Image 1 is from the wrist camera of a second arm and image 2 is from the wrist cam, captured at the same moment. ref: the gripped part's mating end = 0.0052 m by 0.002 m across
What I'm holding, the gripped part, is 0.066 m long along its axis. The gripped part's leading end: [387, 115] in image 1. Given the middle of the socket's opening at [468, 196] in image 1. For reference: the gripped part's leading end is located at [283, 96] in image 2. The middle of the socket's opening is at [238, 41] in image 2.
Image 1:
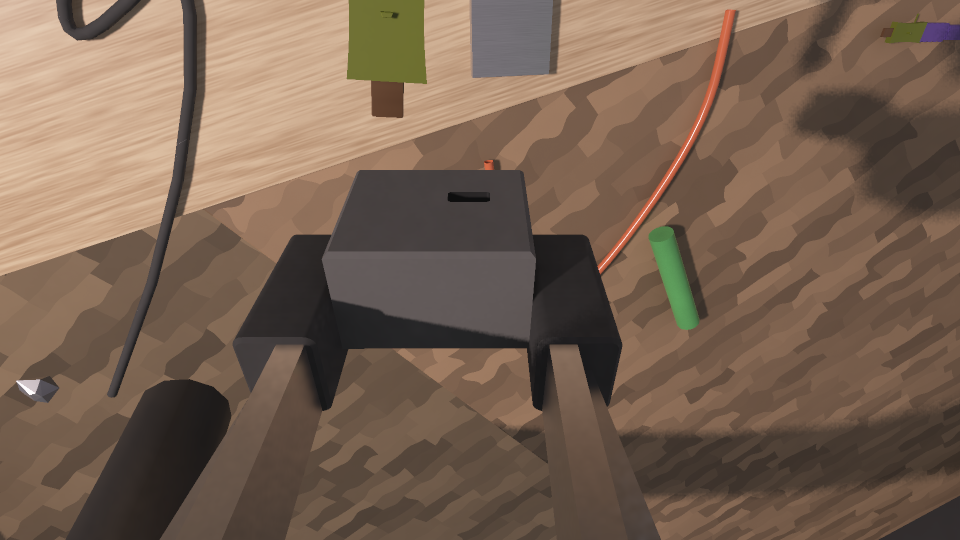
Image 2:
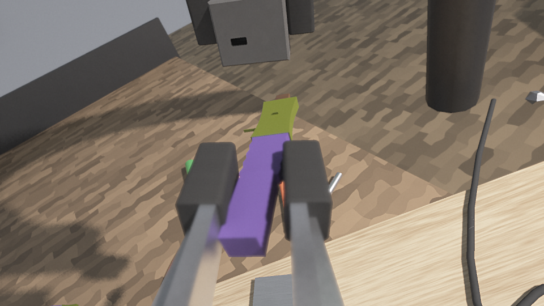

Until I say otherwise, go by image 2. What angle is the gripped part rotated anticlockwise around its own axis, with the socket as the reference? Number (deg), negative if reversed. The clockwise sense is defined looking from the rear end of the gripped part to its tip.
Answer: 8
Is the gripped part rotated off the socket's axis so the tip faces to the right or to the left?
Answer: right
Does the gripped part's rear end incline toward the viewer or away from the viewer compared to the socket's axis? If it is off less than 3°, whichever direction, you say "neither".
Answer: away
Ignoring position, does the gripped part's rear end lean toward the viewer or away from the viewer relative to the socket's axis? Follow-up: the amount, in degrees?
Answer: 4° away
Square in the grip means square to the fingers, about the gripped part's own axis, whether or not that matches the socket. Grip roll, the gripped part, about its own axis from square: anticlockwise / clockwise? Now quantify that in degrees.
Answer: 13° anticlockwise
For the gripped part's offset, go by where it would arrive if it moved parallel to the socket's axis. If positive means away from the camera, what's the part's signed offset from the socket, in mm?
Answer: +13.7 mm
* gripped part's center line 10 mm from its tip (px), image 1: [387, 52]
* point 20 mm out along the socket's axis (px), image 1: [466, 45]
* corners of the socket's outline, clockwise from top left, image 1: [448, 191], [489, 191], [490, 201], [447, 201]
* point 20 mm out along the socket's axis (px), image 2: [228, 60]
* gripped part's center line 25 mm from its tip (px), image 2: [273, 134]
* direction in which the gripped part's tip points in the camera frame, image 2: [0.16, -0.63, 0.76]
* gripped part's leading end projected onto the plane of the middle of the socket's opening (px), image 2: [283, 92]
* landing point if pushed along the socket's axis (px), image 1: [389, 135]
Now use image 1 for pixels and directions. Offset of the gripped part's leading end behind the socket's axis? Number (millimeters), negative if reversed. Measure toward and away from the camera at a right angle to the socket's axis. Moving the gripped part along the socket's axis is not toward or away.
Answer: 22.4
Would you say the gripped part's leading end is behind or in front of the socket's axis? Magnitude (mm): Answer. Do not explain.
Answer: 22.4 mm behind
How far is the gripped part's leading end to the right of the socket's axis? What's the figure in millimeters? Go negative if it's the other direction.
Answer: -11.4
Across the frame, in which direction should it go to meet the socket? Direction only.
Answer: right
